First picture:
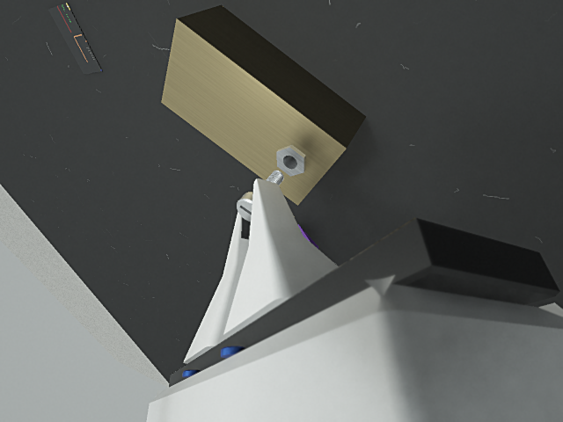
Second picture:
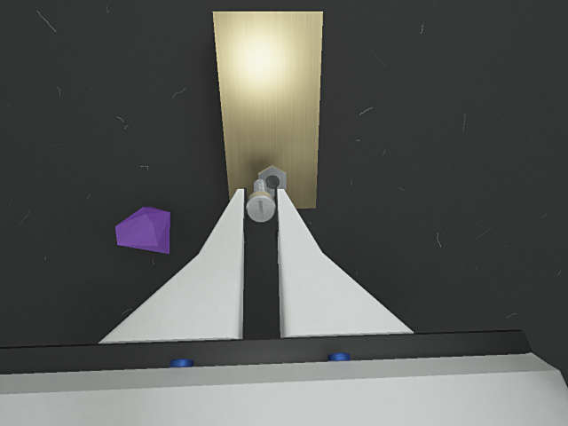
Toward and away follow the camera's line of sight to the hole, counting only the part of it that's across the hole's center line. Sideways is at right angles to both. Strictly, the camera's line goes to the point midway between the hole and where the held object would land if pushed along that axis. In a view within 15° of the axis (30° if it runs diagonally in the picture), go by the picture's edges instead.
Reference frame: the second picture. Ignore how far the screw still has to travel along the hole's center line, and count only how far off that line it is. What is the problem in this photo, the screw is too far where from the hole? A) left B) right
A
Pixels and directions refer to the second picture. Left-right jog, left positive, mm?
-5 mm
